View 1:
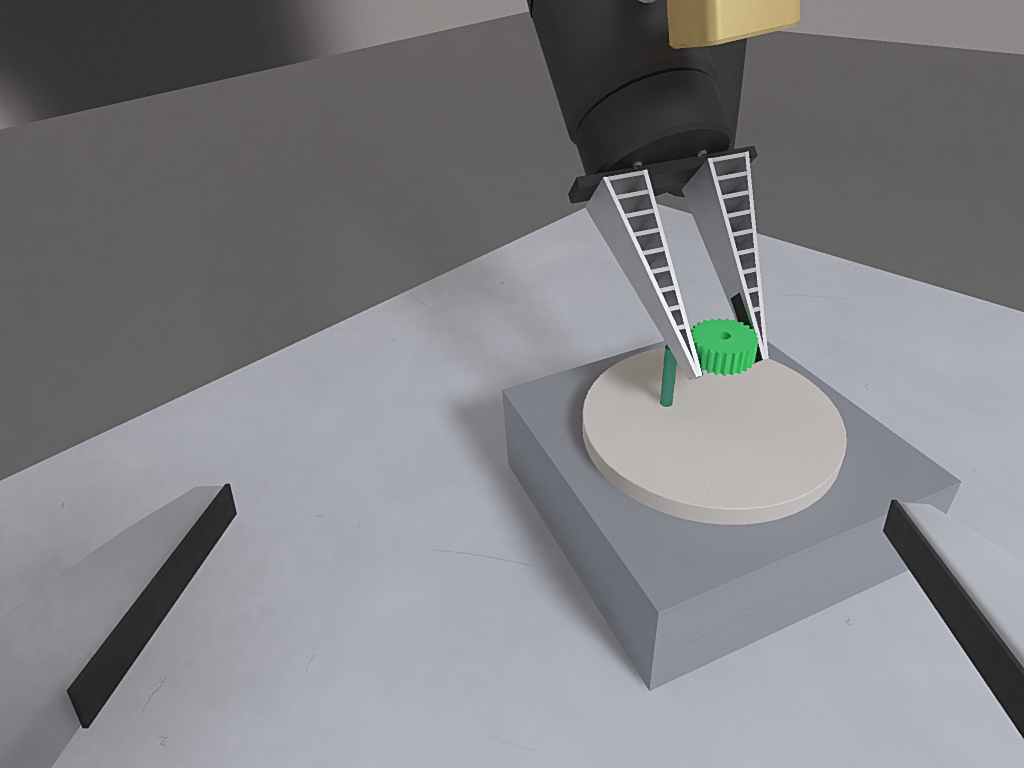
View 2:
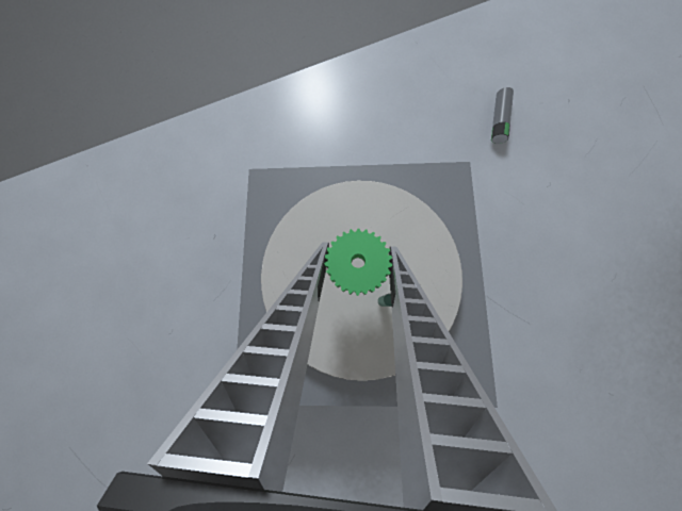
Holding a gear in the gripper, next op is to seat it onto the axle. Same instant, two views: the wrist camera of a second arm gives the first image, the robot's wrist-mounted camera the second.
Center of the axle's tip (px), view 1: (671, 347)
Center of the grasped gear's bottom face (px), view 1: (720, 356)
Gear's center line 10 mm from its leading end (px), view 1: (723, 338)
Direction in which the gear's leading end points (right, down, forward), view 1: [0.06, 0.80, 0.60]
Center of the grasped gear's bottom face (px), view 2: (357, 264)
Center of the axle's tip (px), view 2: (390, 299)
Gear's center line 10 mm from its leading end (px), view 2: (358, 261)
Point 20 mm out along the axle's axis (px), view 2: (396, 298)
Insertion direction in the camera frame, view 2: [0.05, 0.19, 0.98]
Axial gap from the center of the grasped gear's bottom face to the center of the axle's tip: 0.2 mm
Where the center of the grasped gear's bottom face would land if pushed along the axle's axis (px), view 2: (357, 264)
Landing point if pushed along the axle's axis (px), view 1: (720, 356)
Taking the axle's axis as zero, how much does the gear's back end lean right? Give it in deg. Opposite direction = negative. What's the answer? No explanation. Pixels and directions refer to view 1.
0.0
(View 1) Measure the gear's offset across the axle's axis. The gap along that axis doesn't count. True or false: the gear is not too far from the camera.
True
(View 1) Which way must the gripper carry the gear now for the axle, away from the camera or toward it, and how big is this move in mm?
Away from the camera, 4.0 mm.
